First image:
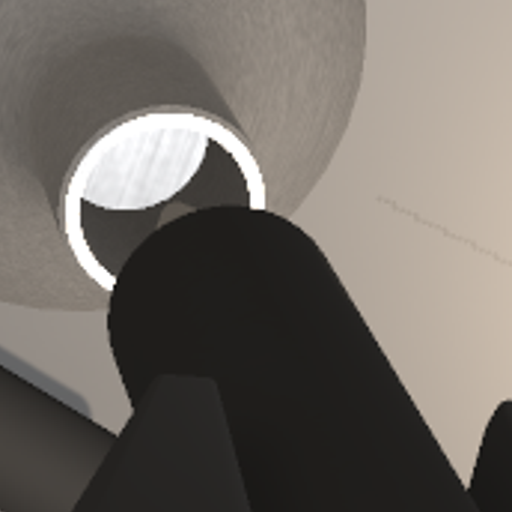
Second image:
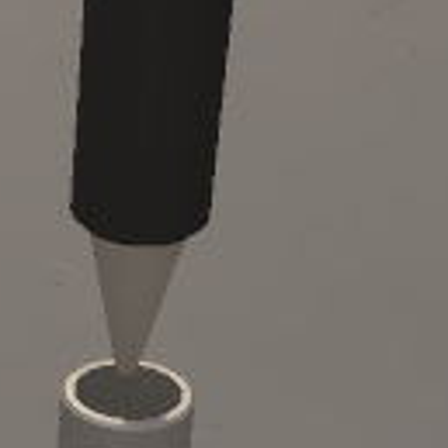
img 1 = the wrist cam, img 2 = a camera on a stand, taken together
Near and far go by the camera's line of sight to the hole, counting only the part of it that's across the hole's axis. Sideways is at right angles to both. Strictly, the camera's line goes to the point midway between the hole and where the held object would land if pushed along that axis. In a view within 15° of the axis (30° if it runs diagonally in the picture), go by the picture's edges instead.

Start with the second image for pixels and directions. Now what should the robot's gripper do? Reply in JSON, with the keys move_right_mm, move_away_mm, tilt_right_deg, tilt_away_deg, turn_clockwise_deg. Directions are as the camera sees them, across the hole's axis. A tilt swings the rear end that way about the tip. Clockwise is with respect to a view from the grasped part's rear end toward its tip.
{"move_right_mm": 0.4, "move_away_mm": 0.1, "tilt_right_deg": 0, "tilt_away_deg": 0, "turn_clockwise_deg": 0}
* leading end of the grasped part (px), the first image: (175, 217)
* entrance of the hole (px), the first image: (165, 209)
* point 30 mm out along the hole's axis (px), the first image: (250, 387)
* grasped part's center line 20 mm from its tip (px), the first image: (231, 334)
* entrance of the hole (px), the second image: (128, 391)
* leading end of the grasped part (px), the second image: (125, 370)
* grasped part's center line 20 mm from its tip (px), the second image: (142, 183)
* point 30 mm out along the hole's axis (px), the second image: (152, 107)
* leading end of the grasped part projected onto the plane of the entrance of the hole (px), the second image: (124, 391)
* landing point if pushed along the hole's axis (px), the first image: (169, 204)

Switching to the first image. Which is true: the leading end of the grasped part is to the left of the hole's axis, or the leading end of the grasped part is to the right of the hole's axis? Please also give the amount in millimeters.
right, 0.4 mm
